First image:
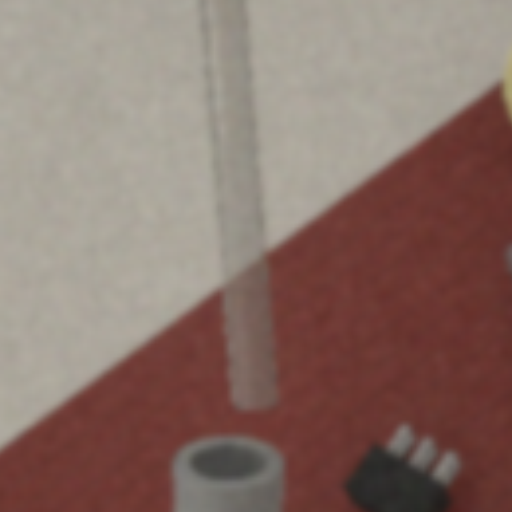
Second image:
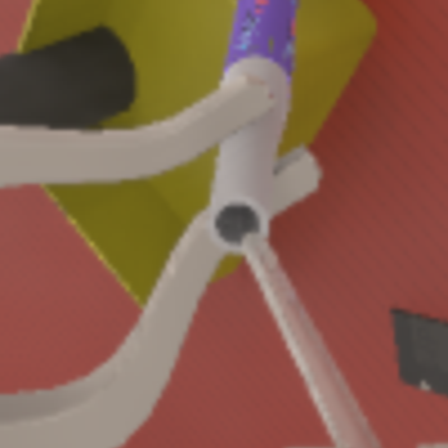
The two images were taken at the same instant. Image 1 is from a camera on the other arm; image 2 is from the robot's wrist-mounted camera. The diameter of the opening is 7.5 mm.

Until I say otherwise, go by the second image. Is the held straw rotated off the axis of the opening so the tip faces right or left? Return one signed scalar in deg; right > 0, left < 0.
-8
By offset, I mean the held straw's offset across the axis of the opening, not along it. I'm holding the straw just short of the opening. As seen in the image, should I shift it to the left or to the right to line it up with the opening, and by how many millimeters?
To the left, 3.0 mm
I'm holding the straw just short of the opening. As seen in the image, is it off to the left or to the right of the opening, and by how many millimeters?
To the right, 3.0 mm
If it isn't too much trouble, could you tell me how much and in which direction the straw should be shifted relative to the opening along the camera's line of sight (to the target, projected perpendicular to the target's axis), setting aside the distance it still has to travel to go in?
0.9 mm toward the camera
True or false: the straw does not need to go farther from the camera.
True
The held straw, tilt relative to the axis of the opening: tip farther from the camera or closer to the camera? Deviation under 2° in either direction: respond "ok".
farther
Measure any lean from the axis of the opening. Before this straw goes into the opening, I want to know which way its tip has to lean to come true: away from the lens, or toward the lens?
Toward the lens
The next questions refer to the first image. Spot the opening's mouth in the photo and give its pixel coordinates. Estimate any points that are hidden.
(228, 462)
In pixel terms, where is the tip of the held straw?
(255, 404)
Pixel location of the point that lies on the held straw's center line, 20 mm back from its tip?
(237, 185)
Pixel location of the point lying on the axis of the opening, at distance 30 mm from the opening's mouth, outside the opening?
(225, 144)
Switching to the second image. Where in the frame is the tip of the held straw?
(254, 244)
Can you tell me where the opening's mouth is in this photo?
(238, 224)
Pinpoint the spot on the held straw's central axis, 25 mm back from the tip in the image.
(273, 281)
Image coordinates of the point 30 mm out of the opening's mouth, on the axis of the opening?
(227, 303)
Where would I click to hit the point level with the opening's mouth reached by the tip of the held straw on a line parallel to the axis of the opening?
(255, 231)
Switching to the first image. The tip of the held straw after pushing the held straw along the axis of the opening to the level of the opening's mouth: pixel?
(255, 452)
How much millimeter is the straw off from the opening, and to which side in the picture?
2.6 mm to the right
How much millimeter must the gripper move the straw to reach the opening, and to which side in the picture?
2.6 mm to the left
